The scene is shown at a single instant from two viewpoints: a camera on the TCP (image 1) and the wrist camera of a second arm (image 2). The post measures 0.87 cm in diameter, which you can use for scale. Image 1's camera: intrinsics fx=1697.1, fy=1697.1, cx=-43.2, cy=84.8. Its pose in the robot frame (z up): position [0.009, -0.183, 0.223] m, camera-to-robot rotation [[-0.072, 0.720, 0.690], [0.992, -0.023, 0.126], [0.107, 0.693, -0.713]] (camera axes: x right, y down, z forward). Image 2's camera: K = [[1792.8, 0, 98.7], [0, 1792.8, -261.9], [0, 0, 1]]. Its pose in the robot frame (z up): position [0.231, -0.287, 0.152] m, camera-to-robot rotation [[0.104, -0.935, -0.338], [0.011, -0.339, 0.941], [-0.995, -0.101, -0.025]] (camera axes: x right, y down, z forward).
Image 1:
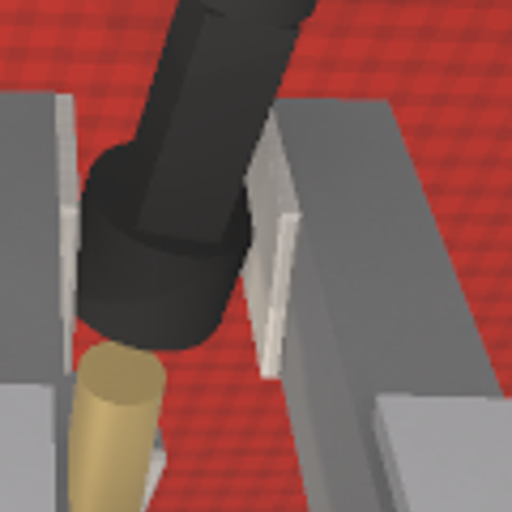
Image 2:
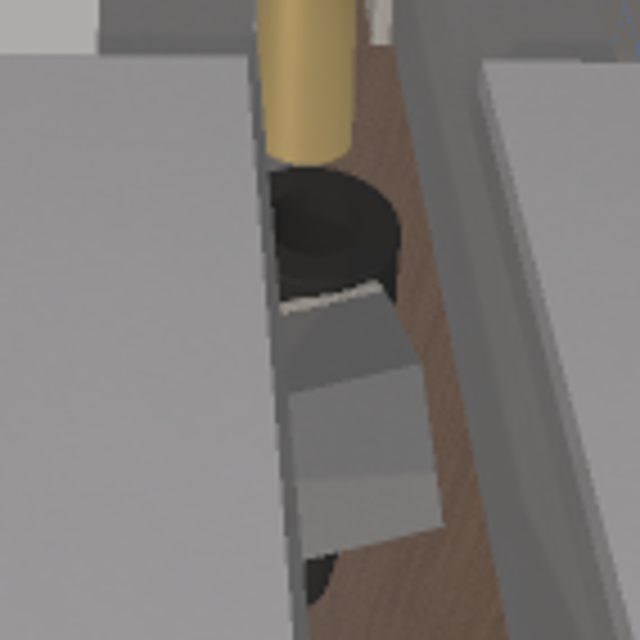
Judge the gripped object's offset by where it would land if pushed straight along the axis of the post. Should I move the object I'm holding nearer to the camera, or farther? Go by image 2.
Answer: I should move it nearer.

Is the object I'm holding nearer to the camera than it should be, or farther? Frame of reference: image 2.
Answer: It's farther than it should be.

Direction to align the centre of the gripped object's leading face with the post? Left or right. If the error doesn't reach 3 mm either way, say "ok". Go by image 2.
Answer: ok

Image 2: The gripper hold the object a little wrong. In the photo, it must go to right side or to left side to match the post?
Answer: Left side

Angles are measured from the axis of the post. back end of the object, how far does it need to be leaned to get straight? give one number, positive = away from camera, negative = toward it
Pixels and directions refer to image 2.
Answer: -7.3°

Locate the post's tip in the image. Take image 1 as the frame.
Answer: [121, 372]

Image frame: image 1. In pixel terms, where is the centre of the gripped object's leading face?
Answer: [140, 292]

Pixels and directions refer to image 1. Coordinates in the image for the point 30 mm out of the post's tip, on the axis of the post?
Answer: [161, 133]

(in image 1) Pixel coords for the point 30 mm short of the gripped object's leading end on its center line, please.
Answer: [228, 40]

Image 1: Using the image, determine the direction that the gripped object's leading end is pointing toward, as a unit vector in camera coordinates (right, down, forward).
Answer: [-0.19, 0.79, 0.58]

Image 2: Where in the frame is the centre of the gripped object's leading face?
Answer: [313, 221]

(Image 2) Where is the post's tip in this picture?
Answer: [304, 137]

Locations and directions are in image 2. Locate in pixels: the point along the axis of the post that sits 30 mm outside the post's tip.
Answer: [298, 406]

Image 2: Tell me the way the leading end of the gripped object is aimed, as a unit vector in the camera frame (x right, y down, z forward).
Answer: [-0.01, -0.89, -0.46]

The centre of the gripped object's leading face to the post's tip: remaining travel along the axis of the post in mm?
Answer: 10 mm

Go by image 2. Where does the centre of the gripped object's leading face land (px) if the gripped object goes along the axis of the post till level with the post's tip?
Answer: [315, 132]

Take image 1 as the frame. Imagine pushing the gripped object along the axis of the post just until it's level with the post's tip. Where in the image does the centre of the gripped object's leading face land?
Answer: [128, 363]
